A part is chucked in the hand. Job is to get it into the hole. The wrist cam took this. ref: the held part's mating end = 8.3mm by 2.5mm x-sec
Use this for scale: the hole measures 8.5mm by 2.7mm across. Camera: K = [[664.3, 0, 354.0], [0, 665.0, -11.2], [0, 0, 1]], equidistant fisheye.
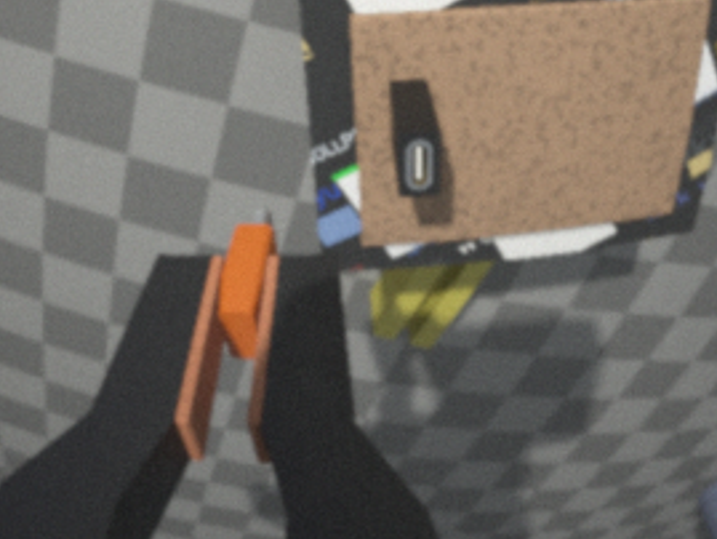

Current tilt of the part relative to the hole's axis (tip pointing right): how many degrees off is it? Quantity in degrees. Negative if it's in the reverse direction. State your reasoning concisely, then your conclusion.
Tip at (266, 226)
20 mm back along its center line: (246, 313)
If it were straight, that would be at (253, 311)
The difference has a component of 7.6 px left
At about 7.01 px/mm, that's 7.6 / 7.01 = 1.1 mm
Its back end leans asin(1.1 / 20) = 3° that way, so its tip points right
Answer: +3

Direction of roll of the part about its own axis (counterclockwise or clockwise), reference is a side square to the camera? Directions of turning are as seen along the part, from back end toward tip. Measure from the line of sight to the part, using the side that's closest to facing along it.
counterclockwise

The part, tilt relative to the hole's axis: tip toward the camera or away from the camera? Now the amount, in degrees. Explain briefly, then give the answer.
Tip at (266, 226)
20 mm back along its center line: (246, 313)
If it were straight, that would be at (253, 311)
The difference has a component of 2.4 px away from the camera
At about 4.78 px/mm, that's 2.4 / 4.78 = 0.5 mm
Its back end leans asin(0.5 / 20) = 1° that way, so its tip points toward the camera
Answer: 1 degree toward

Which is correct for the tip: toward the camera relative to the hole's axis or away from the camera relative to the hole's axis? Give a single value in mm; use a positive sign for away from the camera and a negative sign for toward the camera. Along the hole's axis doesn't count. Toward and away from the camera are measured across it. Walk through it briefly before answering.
Tip at (266, 226), hole at (419, 165)
Gap along the axis ≈ 7.1 mm
Pushed straight in, it lands at (269, 200)
Its miss has a component of 34.7 px away from the camera
Scale that way ≈ 4.73 px/mm
Offset = 34.7 / 4.73 = 7.3 mm
Answer: +7.3

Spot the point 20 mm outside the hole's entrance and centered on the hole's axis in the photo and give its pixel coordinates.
(433, 241)

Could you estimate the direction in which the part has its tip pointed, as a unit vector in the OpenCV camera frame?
[0.04, -0.34, 0.94]
